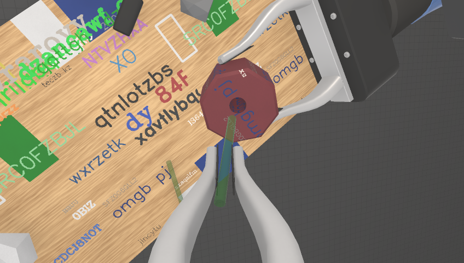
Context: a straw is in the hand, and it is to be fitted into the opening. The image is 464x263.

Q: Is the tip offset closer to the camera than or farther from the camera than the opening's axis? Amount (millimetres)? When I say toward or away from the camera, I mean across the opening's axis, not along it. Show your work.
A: Tip at [232, 118], opening at [237, 105]
Gap along the axis ≈ 20.3 mm
Pushed straight in, it lands at [231, 106]
Its miss has a component of 0.7 px farther from the camera
Scale that way ≈ 1.33 px/mm
Offset = 0.7 / 1.33 = 0.5 mm
=> 0.5 mm farther
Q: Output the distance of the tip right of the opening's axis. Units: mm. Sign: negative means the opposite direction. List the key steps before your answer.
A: Tip at [232, 118], opening at [237, 105]
Gap along the axis ≈ 20.3 mm
Pushed straight in, it lands at [231, 106]
Its miss has a component of 6.6 px left
Scale that way ≈ 1.42 px/mm
Offset = 6.6 / 1.42 = 4.6 mm
=> -4.6
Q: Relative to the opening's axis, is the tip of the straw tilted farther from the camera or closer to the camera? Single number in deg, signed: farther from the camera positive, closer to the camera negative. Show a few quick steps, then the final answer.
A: If it were straight, the straw would be seen about 24° from end-on
It's seen about 32° from end-on
Its back end leans 32 - 24 = 8° farther from the camera, so its tip points closer to the camera
=> -8
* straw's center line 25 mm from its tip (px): [228, 141]
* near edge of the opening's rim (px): [237, 97]
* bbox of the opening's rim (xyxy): [229, 97, 246, 113]
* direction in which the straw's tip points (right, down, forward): [0.08, -0.56, 0.82]
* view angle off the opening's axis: 21°
